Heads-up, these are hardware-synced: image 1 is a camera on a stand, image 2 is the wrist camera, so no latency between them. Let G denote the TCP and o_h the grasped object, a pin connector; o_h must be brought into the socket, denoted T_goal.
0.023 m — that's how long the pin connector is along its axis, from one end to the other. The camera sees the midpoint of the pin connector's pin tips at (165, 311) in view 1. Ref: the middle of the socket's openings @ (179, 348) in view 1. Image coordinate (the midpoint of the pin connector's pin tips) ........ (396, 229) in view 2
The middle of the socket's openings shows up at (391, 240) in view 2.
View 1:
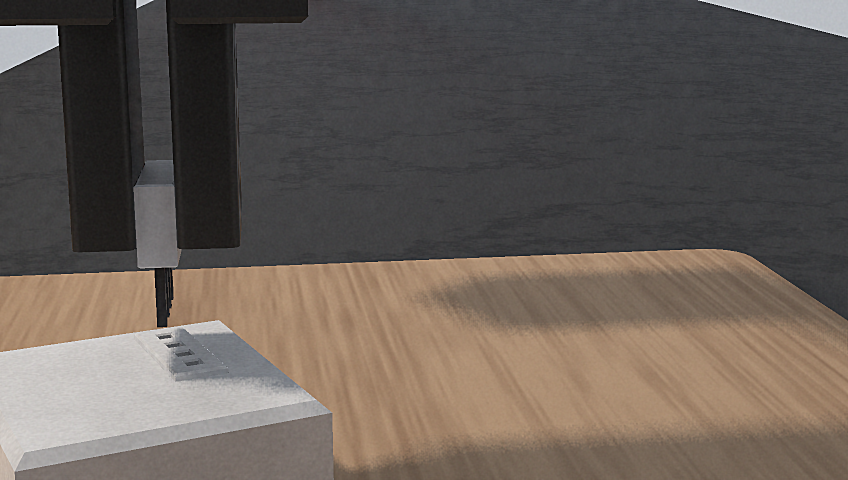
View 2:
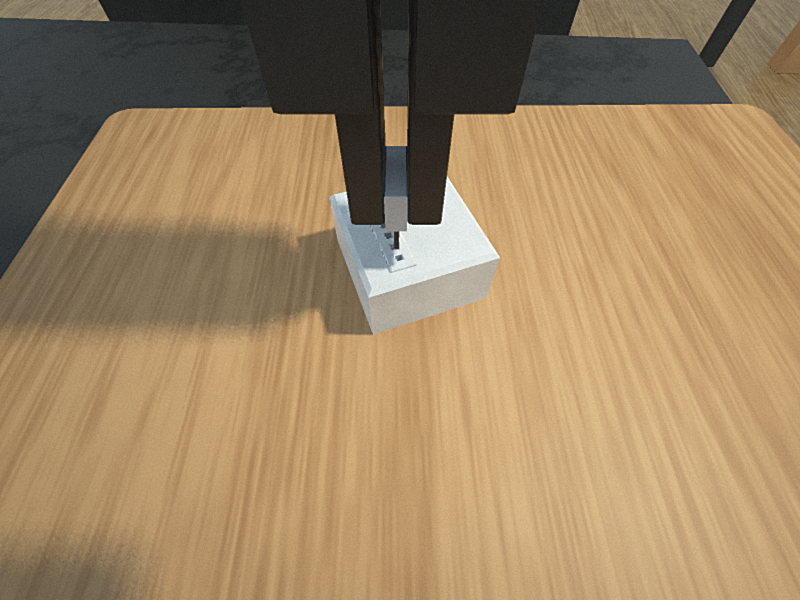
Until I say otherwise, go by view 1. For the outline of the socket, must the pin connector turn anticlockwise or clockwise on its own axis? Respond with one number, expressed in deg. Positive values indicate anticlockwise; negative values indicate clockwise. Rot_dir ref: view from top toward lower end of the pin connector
+20
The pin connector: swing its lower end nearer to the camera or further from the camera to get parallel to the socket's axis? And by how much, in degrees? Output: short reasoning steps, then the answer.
If it were straight, the pin connector would be seen about 73° from end-on
It's seen about 73° from end-on
Its top leans 73 - 73 = 0°
So: 0°
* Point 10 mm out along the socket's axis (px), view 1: (176, 289)
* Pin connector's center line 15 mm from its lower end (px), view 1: (161, 222)
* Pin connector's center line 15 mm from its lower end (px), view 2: (396, 193)
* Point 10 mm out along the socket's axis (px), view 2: (390, 219)
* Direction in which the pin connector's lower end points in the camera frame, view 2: [0.00, 0.54, 0.84]
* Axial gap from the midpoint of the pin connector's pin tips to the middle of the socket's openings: 6.1 mm
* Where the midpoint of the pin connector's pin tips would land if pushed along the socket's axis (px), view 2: (397, 242)
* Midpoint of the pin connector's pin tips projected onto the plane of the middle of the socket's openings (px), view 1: (167, 347)
